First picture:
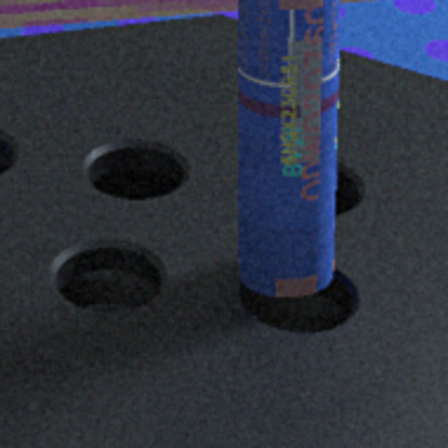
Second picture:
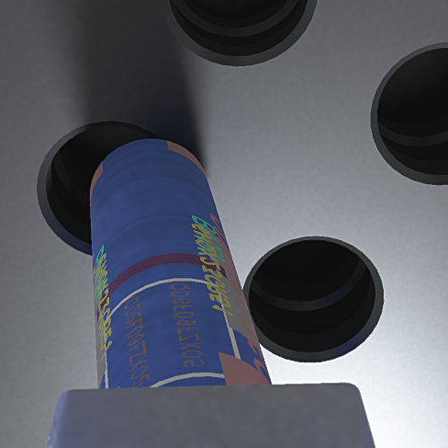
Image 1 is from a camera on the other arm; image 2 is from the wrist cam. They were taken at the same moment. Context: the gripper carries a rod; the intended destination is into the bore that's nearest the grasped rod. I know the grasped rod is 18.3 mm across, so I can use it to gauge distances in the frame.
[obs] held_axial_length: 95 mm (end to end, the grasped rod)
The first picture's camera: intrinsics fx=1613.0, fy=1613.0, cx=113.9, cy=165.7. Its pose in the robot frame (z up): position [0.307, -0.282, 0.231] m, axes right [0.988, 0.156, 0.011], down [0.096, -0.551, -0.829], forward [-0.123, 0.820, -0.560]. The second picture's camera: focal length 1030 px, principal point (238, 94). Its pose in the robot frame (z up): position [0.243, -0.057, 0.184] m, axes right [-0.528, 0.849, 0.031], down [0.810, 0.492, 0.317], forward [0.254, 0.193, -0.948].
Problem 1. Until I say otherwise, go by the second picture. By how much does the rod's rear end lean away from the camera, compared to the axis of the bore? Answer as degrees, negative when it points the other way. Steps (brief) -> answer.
Tip at (149, 194)
30 mm back along its center line: (166, 290)
If it were straight, that would be at (137, 291)
The difference has a component of 5.0 px nearer to the camera
At about 7.05 px/mm, that's 5.0 / 7.05 = 0.7 mm
Its rear end leans asin(0.7 / 30) = 1° that way, so its tip points further from the camera
=> -1
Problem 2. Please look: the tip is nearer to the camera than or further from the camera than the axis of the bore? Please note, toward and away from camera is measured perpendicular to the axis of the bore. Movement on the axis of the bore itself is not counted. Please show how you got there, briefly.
The second picture: tip at (149, 194), bore at (112, 191)
The first picture: tip at (285, 271), bore at (299, 294)
Let g be the gap along the axis, d the offset away from the second picture's camera, and s the offset to the right in the second picture
s ≈ 5.8 mm
In the second picture it looks -0.7 mm out along the axis: 0.41 g + 0.91 d - 0.04 s = -0.7
In the first picture it looks 4.1 mm out along the axis: 0.79 g + 0.22 d + 0.58 s = 4.1
Solving: g = 1.2 mm, d = -1.1 mm
=> Nearer
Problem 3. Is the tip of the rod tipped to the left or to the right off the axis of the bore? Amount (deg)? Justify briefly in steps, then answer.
Tip at (149, 194)
30 mm back along its center line: (166, 290)
If it were straight, that would be at (137, 291)
The difference has a component of 28.4 px to the right
At about 7.91 px/mm, that's 28.4 / 7.91 = 3.6 mm
Its rear end leans asin(3.6 / 30) = 7° that way, so its tip points to the left
=> 7° left
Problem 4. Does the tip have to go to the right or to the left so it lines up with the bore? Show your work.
Tip at (149, 194), bore at (112, 191)
Gap along the axis ≈ 1.3 mm
Pushed straight in, it lands at (150, 191)
Its miss has a component of 37.5 px to the right
Scale that way ≈ 6.48 px/mm
Offset = 37.5 / 6.48 = 5.8 mm
=> Left
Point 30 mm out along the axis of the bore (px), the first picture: (311, 165)
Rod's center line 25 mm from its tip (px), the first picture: (287, 157)
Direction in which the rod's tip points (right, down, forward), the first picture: [0.04, 0.89, 0.46]
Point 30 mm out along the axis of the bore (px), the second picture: (91, 287)
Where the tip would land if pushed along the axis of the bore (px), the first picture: (285, 277)
